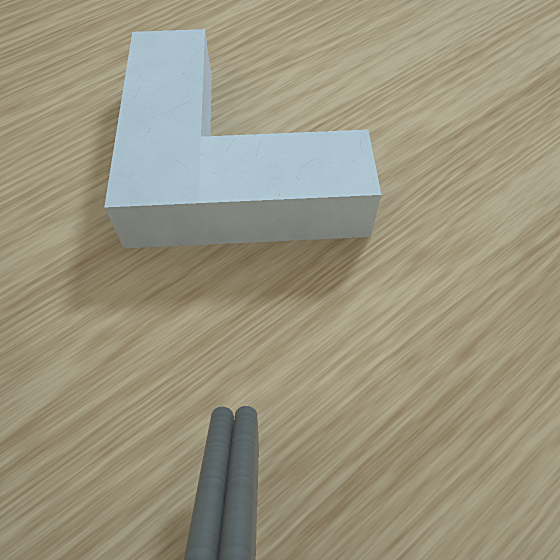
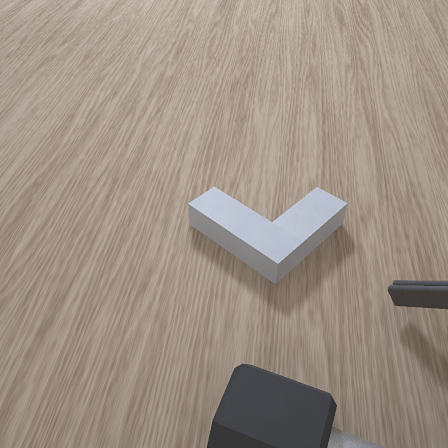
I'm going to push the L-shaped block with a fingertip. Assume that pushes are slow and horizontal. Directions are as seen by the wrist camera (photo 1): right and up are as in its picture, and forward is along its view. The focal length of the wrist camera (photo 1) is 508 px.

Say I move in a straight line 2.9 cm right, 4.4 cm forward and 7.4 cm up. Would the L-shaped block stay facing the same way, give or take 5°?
No.

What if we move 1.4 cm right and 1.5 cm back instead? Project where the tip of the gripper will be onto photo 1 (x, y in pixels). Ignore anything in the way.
[298, 455]

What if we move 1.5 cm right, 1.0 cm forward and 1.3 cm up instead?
[300, 367]

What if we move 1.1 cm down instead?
[235, 480]
